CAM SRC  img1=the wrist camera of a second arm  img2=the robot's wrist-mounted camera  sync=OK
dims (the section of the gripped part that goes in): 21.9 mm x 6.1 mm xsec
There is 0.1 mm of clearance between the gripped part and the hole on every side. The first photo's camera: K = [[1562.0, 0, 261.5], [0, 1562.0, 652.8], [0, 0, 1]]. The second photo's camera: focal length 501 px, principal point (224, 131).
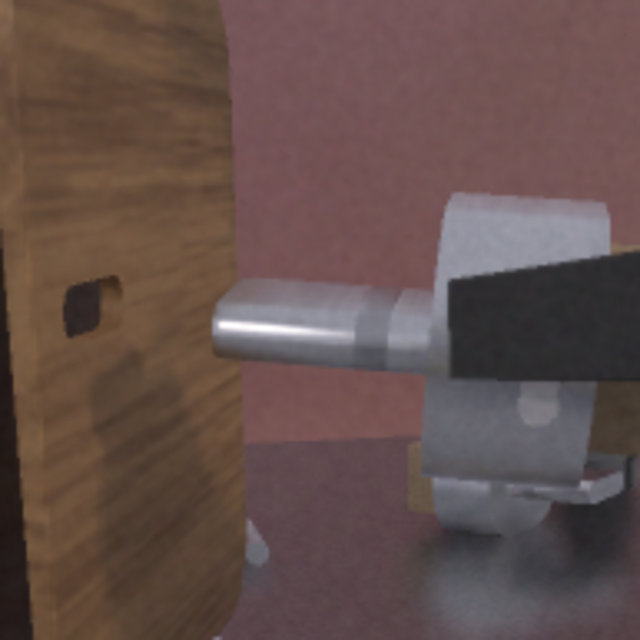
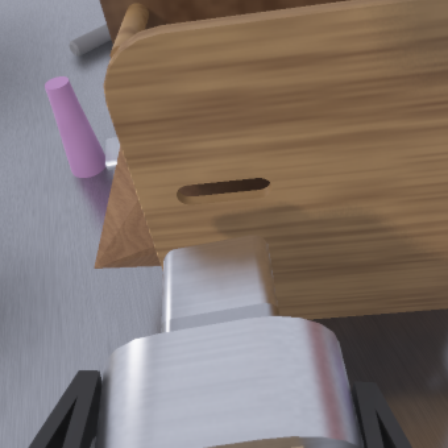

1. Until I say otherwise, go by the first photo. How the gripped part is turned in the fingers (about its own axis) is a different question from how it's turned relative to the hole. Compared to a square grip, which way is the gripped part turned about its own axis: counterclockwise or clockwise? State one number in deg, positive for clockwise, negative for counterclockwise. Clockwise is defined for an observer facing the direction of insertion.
-13
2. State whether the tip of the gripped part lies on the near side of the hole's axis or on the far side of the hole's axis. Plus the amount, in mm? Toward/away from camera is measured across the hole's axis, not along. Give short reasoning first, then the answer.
The first photo: tip at (229, 315), hole at (95, 308)
The second photo: tip at (215, 250), hole at (224, 191)
Let g be the gap along the axis, d the offset away from the first photo's camera, and s the offset downward in the first photo
s ≈ 1.0 mm
In the first photo it looks 14.8 mm out along the axis: 0.95 g + 0.31 d = 14.8
In the second photo it looks -1.7 mm across the axis (right is positive): 1.0 d + 0.05 s = -1.7
Solving: g = 16.2 mm, d = -1.8 mm
=> Near side, 1.8 mm
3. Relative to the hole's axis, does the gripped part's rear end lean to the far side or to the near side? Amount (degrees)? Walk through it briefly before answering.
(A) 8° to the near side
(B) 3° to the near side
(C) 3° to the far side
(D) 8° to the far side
If it were straight, the gripped part would be seen about 77° from end-on
It's seen about 80° from end-on
Its rear end leans 80 - 77 = 3° to the far side, so its tip points to the near side
=> C
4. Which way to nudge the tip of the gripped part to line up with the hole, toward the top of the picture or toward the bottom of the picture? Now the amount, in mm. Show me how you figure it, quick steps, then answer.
Tip at (229, 315), hole at (95, 308)
Gap along the axis ≈ 16.2 mm
Pushed straight in, it lands at (90, 317)
Its miss has a component of 9.0 px toward the bottom of the picture
Scale that way ≈ 9.01 px/mm
Offset = 9.0 / 9.01 = 1.0 mm
=> Up, 1.0 mm
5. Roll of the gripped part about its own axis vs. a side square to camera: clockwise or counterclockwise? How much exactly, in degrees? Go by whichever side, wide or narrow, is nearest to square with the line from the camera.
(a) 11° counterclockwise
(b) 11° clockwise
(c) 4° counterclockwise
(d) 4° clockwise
a
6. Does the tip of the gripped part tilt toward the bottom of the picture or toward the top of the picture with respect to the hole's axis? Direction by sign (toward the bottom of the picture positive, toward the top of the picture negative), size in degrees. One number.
-5
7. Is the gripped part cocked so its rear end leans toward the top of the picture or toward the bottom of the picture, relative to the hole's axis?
Down
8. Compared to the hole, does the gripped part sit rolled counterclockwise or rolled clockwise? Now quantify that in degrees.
Counterclockwise, 5°
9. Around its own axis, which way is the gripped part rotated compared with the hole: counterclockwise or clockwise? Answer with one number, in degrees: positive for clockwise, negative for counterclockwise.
-5
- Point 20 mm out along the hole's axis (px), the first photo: (266, 306)
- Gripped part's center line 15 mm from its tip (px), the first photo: (363, 325)
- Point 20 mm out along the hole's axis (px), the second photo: (223, 262)
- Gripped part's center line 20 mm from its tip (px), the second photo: (221, 345)
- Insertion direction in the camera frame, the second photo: [0.00, -0.60, 0.80]
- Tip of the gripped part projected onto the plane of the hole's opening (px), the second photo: (216, 195)
